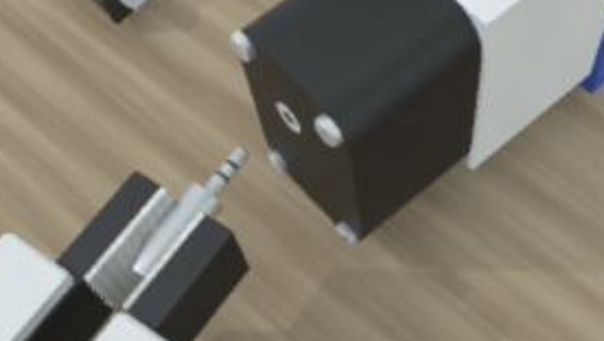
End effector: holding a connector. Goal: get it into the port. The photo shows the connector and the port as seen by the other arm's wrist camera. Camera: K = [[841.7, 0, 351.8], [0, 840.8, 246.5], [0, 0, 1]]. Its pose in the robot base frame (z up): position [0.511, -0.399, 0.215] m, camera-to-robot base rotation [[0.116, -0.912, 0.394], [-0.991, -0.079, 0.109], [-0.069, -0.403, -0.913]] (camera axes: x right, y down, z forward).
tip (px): (243, 150)
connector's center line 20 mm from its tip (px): (189, 216)
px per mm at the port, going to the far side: 1.1
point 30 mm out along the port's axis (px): (184, 195)
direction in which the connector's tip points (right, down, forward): [0.57, -0.77, 0.29]
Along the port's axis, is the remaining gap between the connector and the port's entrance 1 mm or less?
no
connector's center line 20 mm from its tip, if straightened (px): (173, 203)
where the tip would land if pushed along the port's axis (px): (287, 118)
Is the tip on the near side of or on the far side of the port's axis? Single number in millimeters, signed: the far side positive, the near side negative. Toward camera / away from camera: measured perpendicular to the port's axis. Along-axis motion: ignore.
1.2
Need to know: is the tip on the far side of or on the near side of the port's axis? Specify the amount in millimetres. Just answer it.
far side, 1.2 mm
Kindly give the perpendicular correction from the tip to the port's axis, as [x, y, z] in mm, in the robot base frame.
[-0.4, -0.5, 1.0]
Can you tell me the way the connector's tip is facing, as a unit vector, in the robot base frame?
[0.88, -0.47, 0.00]
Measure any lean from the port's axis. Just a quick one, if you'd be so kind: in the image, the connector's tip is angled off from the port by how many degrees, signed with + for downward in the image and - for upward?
-12.6°
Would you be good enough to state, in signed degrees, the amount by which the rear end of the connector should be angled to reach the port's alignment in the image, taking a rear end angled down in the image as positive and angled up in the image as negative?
-12.6°
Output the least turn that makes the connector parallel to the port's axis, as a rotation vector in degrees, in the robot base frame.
[0, 0, -15]
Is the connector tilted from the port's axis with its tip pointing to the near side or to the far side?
far side
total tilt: 14.7°
